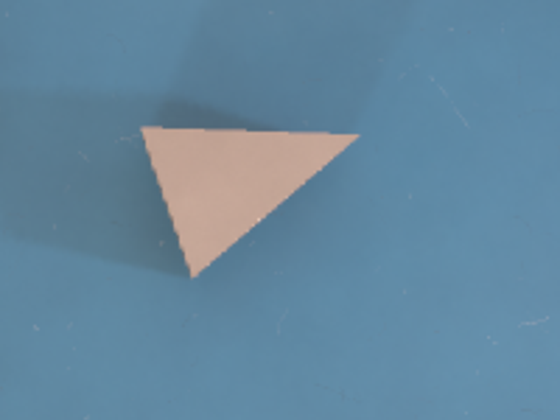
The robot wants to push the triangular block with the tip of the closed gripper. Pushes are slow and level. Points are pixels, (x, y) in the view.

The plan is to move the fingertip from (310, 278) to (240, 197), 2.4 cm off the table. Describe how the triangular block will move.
It slides along with almost no turn.
